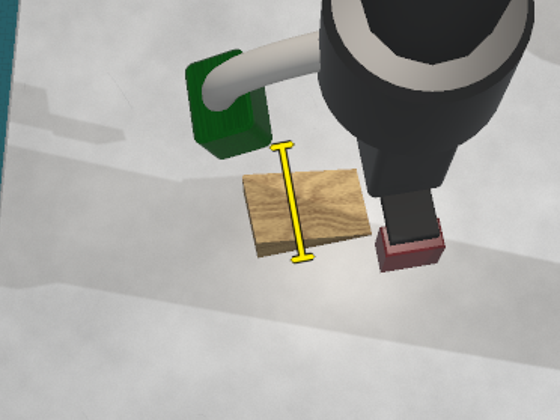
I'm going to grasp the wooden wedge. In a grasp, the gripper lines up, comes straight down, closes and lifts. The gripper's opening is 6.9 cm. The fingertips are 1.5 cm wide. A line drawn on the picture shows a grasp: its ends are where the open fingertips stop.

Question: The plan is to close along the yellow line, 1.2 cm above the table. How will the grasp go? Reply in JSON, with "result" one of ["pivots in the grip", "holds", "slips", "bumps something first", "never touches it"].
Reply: {"result": "holds"}
